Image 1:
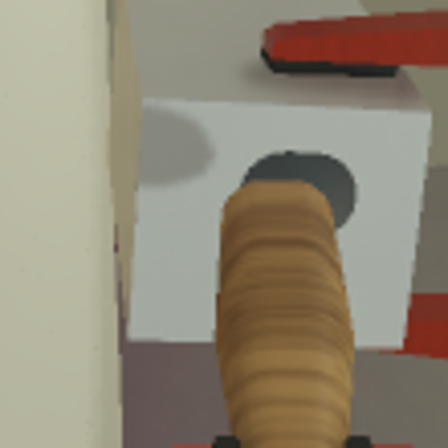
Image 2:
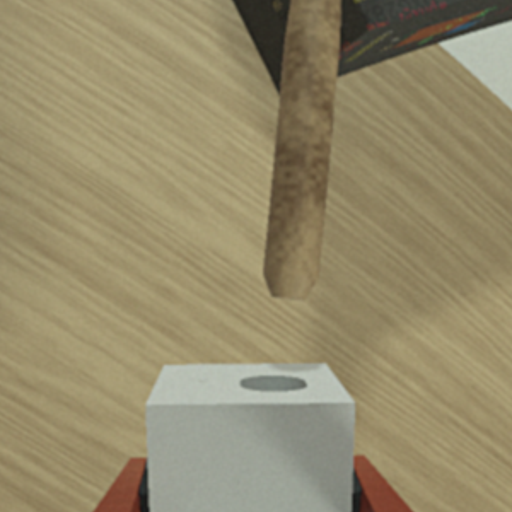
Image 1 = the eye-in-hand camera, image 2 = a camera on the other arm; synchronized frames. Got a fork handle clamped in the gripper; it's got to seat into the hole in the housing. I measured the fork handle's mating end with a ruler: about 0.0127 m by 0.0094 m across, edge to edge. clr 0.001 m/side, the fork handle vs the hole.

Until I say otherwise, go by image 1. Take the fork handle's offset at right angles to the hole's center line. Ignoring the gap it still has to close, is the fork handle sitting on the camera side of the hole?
Yes

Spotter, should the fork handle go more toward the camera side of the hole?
No

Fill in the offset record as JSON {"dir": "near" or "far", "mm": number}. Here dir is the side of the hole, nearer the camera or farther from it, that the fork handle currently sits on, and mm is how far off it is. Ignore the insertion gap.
{"dir": "near", "mm": 4.5}

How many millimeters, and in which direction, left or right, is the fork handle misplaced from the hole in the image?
3.1 mm, left

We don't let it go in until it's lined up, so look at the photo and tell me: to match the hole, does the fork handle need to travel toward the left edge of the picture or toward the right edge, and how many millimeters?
Toward the right edge, 3.1 mm

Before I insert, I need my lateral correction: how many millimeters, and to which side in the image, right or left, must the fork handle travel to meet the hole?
3.1 mm, right

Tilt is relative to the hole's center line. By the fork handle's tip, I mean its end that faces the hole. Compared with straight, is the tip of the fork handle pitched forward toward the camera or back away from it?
The tip is pitched back away from the camera.

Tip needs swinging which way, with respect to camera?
Toward the camera.

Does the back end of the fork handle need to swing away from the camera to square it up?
Yes

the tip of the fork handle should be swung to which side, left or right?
left

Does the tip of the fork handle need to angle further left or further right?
Further left

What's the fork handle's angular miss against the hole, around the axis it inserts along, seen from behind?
4 degrees counterclockwise

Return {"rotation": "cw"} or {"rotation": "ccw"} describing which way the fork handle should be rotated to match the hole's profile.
{"rotation": "cw"}

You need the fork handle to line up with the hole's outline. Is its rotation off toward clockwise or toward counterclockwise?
It's off toward counterclockwise.
